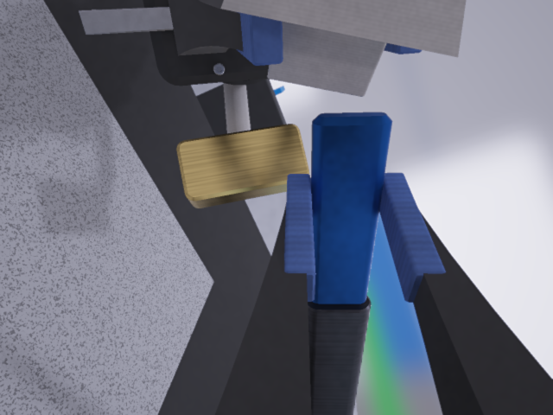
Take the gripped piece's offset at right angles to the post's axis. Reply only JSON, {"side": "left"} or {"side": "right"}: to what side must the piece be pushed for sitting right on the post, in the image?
{"side": "right"}
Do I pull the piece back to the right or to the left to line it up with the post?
right
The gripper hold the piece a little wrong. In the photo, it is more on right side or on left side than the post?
Left side
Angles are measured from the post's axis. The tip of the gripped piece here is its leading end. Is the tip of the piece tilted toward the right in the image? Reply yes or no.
no
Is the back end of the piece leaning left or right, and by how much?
Right, 14°
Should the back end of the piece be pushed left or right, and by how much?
Left, 14°
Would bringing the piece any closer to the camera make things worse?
No
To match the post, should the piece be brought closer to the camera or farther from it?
Closer
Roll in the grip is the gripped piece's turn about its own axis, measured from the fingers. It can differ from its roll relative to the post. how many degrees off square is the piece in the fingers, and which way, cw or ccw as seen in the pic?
18° cw
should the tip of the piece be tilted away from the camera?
no
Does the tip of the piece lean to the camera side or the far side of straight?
It leans to the far side, by 20°.
